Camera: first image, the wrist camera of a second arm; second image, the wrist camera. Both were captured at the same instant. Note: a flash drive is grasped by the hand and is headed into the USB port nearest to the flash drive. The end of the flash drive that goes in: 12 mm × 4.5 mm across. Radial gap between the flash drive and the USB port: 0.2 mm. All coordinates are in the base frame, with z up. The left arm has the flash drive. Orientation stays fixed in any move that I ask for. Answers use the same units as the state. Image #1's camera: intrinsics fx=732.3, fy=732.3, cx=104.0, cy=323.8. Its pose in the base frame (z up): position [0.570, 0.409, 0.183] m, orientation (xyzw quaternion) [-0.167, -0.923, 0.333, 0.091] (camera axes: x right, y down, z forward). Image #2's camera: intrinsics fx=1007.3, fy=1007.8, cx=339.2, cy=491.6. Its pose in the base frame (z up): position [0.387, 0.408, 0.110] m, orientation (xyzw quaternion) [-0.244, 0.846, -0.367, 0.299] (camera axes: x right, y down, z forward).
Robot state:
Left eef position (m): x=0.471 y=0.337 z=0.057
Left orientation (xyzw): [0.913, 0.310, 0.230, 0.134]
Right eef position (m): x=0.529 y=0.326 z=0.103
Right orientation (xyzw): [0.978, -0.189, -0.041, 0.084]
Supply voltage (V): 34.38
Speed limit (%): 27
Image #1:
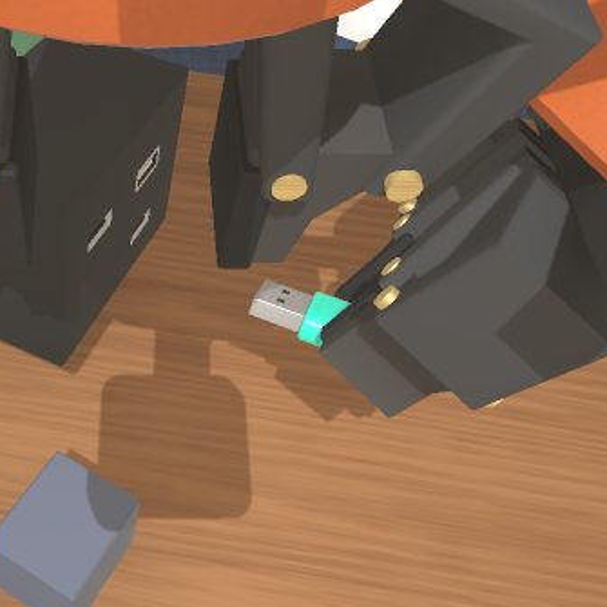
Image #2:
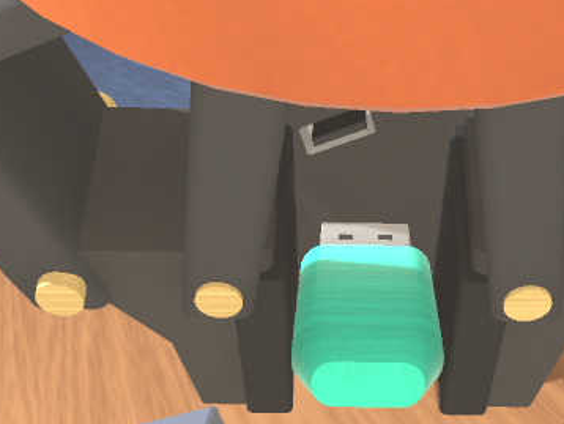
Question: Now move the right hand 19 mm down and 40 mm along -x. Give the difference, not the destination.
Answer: x=-0.040 y=0.000 z=-0.019
